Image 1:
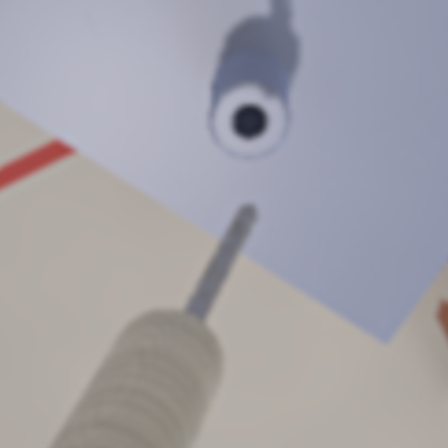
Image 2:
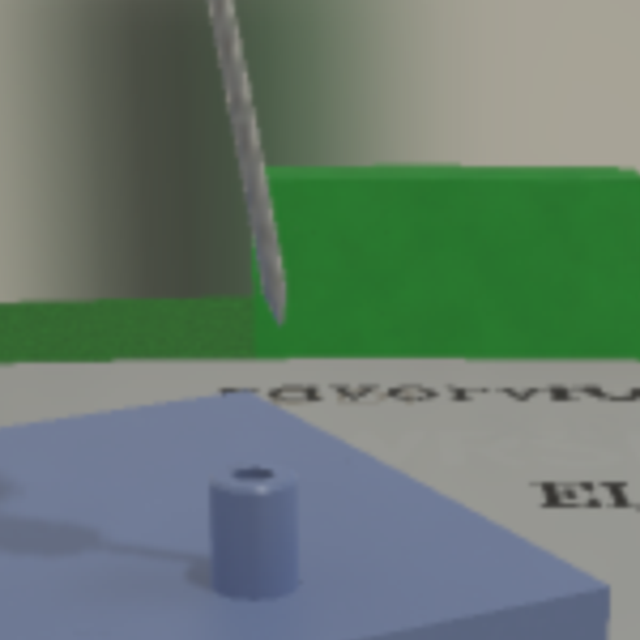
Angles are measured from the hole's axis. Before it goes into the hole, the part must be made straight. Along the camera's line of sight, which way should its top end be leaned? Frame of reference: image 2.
Away from the camera
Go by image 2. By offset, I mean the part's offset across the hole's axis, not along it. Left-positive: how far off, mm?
-2.5 mm
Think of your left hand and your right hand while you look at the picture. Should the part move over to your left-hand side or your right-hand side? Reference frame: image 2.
It should move over to the left-hand side.
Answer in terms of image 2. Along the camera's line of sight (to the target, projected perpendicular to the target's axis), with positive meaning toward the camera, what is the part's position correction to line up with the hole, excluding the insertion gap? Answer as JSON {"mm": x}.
{"mm": -0.9}
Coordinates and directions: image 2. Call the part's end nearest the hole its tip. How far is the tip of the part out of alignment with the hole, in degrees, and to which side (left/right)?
8 degrees, right
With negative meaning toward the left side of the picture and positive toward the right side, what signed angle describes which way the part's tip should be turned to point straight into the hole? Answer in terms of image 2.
-8°
